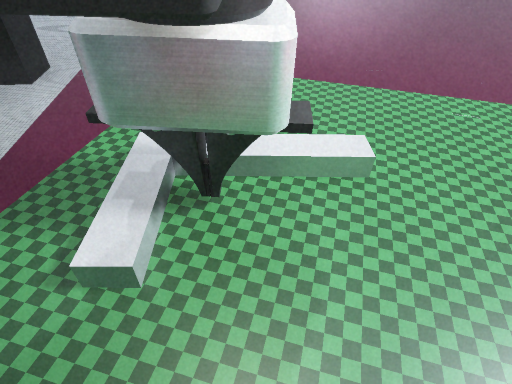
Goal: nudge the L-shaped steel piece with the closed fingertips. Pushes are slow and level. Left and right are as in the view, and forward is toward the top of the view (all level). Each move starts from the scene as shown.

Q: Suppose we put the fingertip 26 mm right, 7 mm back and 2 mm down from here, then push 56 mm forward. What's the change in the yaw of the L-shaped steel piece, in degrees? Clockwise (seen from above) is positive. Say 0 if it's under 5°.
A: -13

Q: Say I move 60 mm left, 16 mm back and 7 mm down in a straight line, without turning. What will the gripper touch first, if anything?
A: The L-shaped steel piece

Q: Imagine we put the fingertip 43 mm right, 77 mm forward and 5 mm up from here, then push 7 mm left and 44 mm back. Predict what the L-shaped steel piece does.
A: It slides, and turns clockwise by about 10° (seen from above).

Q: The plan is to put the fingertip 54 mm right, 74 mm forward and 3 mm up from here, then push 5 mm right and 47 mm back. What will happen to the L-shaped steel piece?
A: It slides, and turns clockwise by about 20° (seen from above).

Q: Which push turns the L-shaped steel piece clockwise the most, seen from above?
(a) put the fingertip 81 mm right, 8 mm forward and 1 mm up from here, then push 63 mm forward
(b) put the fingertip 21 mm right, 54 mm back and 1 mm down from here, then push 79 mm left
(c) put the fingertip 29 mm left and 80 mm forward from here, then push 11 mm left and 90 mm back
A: (b)

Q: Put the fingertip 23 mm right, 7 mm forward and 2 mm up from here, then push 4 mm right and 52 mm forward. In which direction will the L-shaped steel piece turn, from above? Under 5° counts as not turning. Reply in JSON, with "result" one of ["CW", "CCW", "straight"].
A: {"result": "CCW"}

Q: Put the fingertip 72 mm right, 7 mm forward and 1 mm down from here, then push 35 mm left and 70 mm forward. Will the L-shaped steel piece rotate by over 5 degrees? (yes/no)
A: yes

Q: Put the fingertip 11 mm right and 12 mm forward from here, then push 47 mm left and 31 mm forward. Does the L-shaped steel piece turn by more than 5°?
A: Yes

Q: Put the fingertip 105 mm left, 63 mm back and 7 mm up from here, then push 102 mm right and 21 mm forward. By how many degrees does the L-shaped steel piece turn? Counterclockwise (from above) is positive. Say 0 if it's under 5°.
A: 27
